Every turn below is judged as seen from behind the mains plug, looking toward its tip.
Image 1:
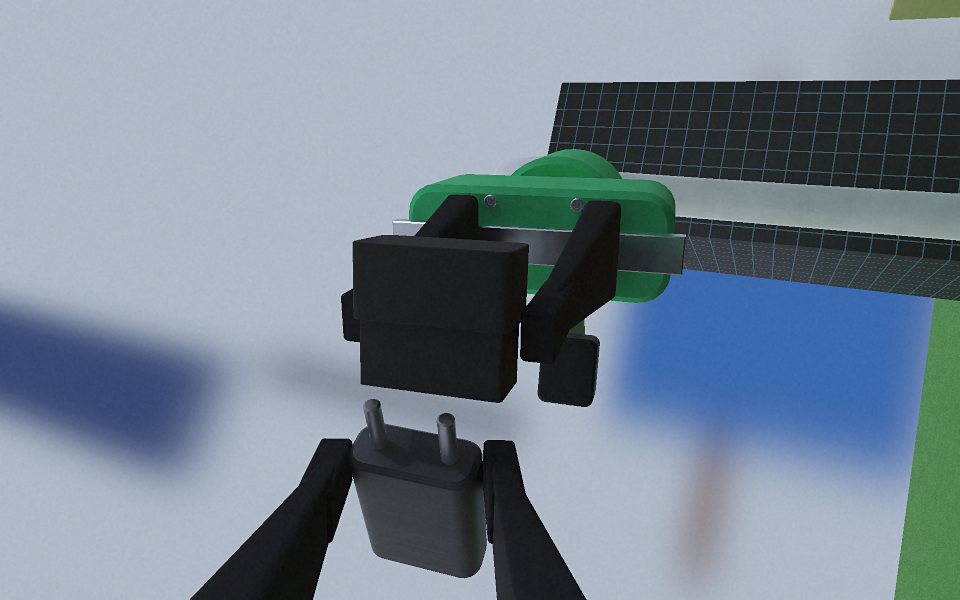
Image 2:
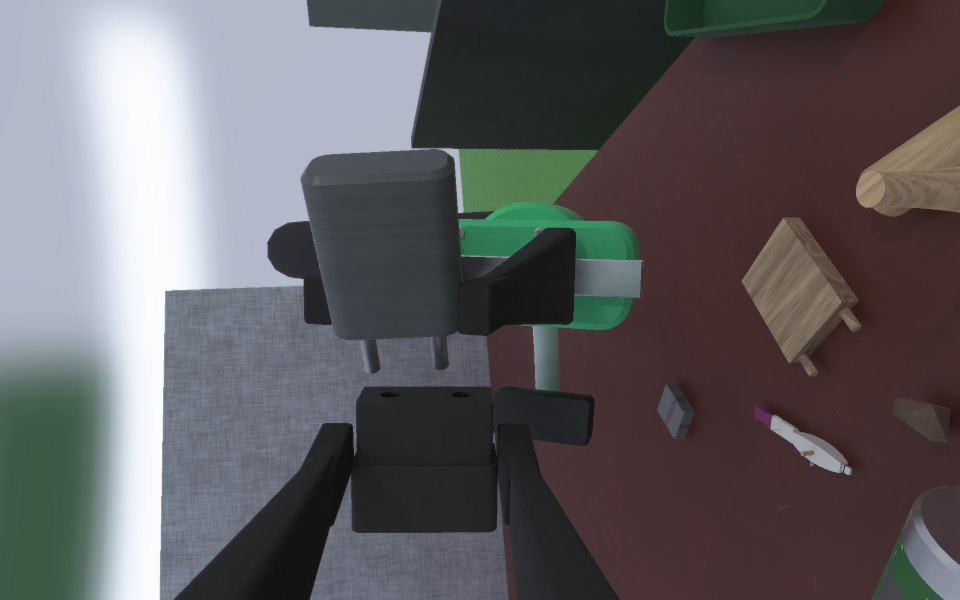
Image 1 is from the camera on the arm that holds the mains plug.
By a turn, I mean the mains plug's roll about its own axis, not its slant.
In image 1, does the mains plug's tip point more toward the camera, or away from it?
Toward
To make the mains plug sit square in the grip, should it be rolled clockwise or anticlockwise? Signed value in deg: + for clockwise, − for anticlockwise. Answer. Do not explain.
17
